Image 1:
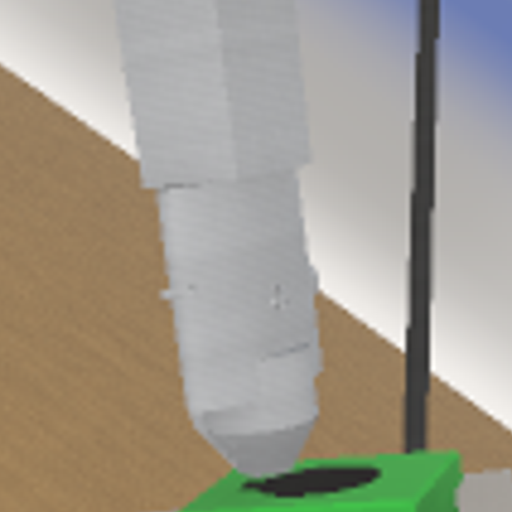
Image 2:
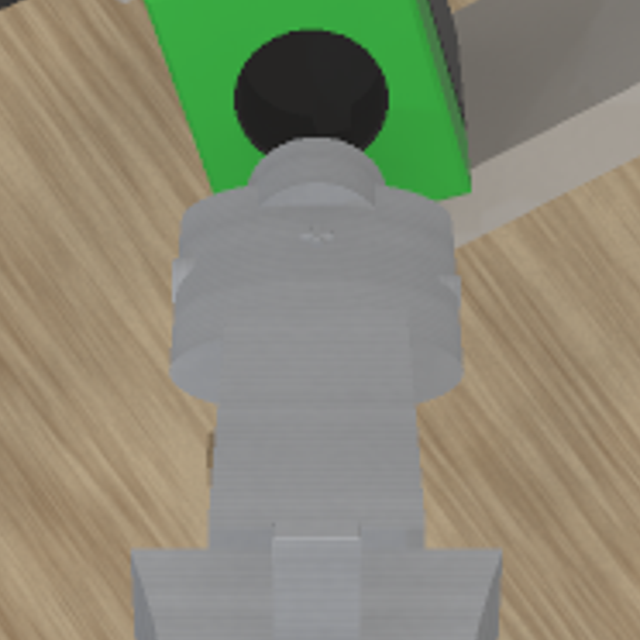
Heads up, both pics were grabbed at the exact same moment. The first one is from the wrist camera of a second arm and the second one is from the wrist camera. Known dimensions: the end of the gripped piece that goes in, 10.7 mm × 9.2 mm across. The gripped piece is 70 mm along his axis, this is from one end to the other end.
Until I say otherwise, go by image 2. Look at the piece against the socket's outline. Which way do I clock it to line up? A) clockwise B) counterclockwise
B

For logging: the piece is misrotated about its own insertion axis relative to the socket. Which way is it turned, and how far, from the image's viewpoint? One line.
clockwise 16 degrees

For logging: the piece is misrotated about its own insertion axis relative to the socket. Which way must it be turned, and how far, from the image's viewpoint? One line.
counterclockwise 16 degrees

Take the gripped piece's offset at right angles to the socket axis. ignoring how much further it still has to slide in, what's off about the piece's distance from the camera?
it's too far

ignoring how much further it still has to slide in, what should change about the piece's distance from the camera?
make it closer
